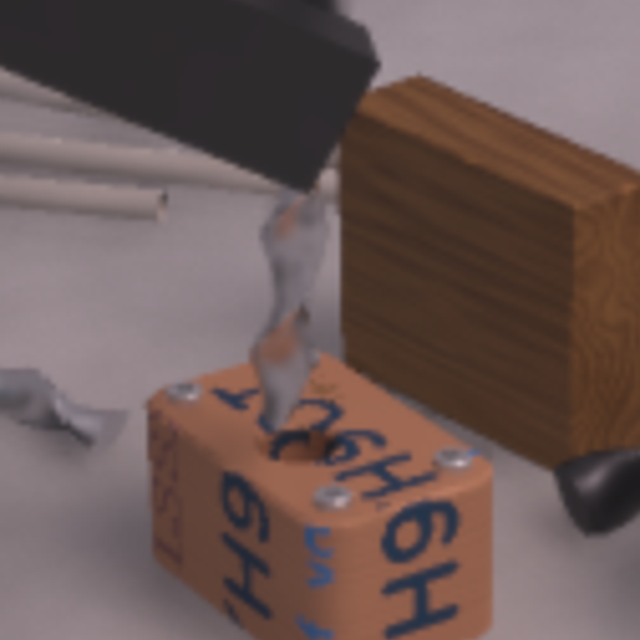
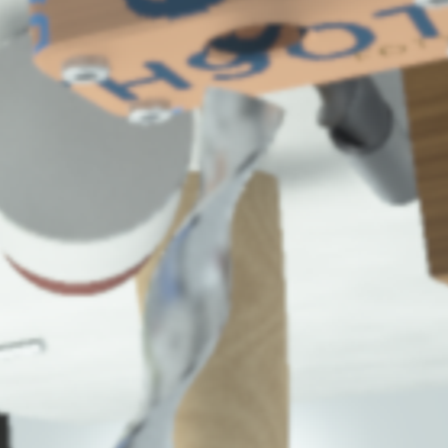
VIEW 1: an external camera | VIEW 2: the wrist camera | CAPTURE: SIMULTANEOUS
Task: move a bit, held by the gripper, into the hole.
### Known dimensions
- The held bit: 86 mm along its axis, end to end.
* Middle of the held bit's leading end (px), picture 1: (275, 405)
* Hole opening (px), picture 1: (298, 442)
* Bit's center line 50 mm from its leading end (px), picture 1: (305, 119)
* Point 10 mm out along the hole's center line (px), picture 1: (296, 373)
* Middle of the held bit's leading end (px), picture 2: (245, 98)
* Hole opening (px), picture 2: (258, 43)
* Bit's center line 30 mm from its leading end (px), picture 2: (162, 388)
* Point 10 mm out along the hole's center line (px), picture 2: (268, 136)
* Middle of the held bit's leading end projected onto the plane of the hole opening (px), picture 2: (238, 34)
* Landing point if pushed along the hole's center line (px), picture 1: (276, 452)

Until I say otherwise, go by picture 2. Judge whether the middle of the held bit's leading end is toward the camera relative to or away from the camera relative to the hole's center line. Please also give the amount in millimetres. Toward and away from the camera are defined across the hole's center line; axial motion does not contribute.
Toward, 3.6 mm

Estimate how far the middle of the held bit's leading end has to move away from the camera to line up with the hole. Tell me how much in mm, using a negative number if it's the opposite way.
3.6

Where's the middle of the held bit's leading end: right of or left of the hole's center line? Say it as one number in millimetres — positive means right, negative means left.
-1.9

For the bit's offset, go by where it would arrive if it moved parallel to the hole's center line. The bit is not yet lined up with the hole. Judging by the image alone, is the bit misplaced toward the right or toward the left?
Toward the left

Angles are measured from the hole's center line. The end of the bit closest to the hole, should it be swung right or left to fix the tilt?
It should be swung left.

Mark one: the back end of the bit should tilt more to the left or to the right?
right

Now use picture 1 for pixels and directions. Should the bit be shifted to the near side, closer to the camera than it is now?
No

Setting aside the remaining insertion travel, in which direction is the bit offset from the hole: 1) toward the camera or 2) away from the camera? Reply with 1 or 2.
1
